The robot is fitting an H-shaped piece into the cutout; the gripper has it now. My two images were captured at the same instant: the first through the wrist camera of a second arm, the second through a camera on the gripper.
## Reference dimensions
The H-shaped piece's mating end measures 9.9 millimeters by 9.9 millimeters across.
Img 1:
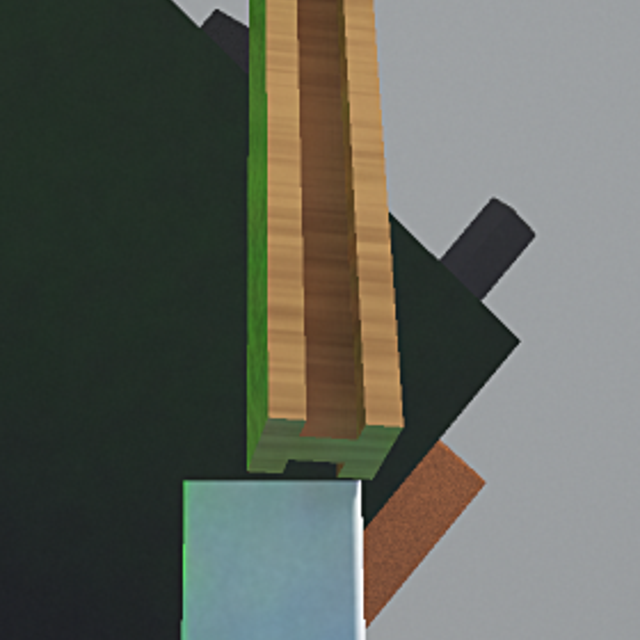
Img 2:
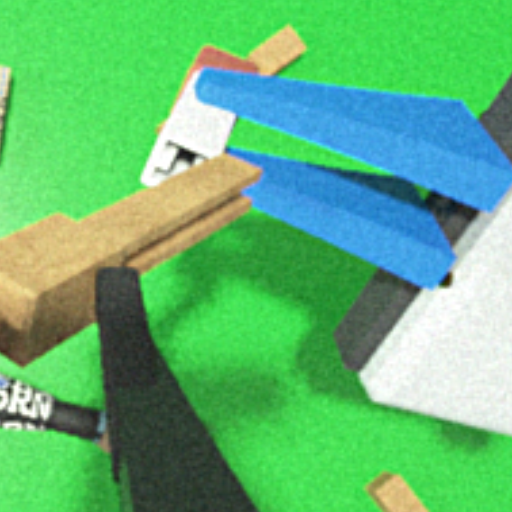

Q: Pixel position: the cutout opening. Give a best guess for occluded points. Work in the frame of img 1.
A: [271, 482]
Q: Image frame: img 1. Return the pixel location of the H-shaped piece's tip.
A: [322, 449]
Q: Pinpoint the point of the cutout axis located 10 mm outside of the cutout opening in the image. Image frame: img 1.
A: [271, 359]
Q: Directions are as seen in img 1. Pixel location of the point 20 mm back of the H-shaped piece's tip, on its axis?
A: [315, 222]
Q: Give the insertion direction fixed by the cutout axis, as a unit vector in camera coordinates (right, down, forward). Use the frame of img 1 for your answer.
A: [0.00, 0.96, -0.29]
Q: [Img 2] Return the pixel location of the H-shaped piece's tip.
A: [235, 181]
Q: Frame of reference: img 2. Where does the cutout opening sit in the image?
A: [180, 168]
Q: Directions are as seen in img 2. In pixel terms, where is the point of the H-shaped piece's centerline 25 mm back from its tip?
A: [177, 213]
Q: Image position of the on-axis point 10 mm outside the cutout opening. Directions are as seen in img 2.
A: [171, 188]
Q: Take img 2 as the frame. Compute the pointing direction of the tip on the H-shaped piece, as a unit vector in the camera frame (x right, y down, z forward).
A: [0.63, -0.32, 0.71]
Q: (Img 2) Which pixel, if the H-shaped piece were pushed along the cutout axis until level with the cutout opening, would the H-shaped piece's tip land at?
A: [237, 177]
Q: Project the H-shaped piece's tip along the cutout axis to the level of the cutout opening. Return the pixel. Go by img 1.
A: [323, 479]
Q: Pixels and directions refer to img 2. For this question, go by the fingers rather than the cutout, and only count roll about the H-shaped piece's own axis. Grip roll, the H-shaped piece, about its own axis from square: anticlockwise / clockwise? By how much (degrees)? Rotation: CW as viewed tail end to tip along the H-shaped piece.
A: 12° clockwise
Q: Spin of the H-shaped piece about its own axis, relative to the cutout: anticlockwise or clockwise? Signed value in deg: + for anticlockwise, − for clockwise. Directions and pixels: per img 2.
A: 9
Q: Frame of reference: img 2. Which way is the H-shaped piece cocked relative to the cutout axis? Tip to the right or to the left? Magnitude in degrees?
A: 21° right
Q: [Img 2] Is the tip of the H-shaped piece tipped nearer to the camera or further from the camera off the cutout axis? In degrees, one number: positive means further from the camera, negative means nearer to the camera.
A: 2
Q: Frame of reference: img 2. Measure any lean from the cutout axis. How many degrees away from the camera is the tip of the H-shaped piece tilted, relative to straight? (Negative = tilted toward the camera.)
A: 2°
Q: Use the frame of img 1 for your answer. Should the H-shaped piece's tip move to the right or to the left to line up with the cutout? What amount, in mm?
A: 4.0 mm left
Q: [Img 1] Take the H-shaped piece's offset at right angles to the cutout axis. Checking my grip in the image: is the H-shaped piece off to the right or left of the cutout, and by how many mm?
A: Right, 4.0 mm
